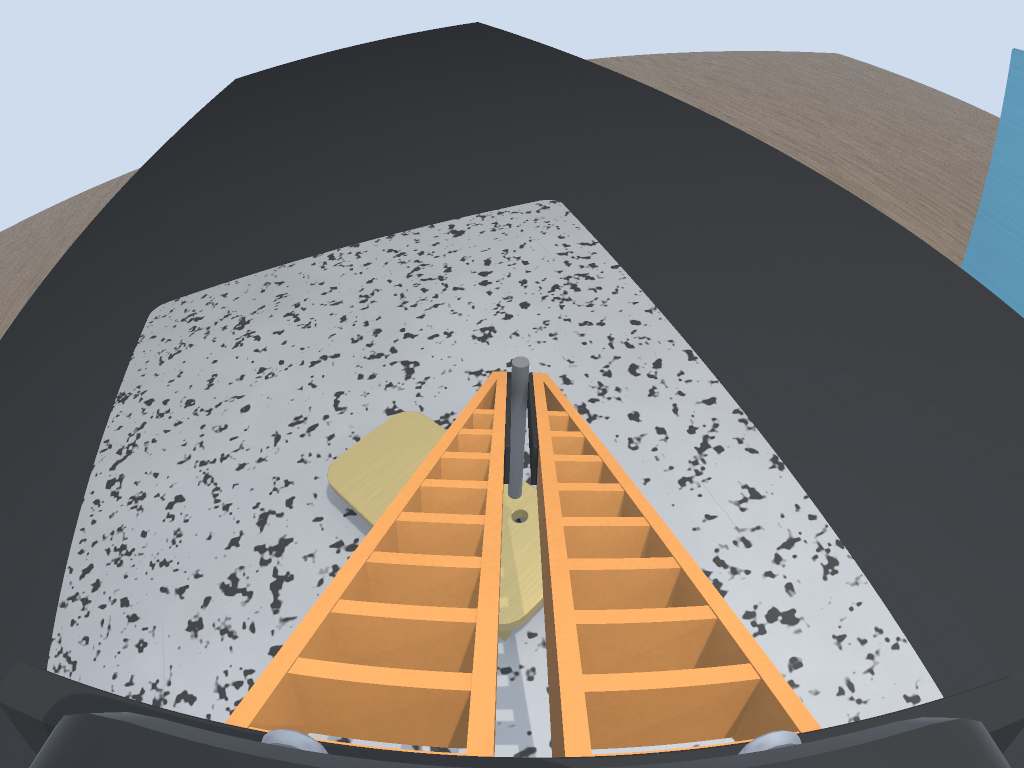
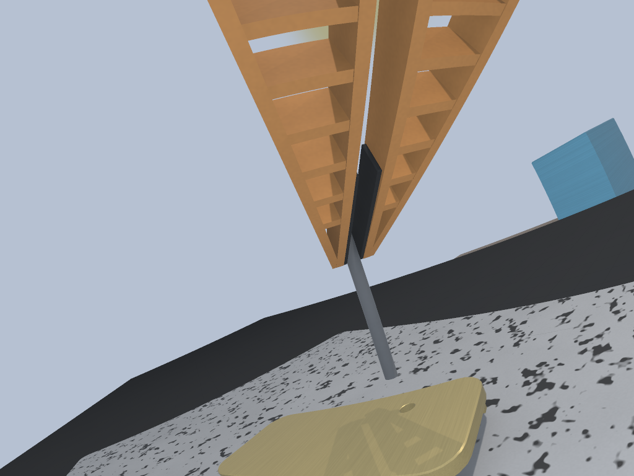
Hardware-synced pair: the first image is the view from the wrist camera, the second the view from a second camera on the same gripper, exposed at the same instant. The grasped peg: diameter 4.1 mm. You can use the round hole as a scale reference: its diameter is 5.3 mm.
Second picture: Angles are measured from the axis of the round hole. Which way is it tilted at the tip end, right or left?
left
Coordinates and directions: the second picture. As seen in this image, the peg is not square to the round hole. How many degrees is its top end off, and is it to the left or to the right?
8 degrees, to the right
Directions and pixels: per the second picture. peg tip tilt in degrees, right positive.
-8
